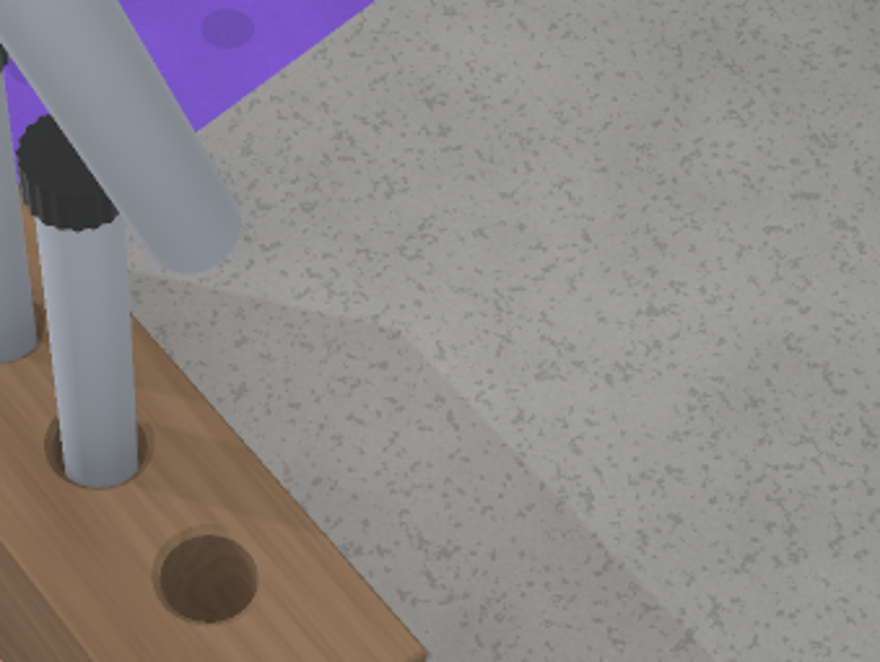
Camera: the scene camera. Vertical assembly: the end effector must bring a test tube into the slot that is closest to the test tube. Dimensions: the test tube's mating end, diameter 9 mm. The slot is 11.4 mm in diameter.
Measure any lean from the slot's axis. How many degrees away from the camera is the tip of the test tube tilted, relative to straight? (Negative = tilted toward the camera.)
6.2°
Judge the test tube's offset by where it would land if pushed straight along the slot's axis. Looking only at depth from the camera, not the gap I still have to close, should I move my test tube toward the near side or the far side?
Toward the near side.
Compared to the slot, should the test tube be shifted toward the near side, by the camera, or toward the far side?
Toward the near side, 1.3 mm.
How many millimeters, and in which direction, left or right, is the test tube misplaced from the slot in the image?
1.3 mm, left
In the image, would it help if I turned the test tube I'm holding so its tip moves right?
No
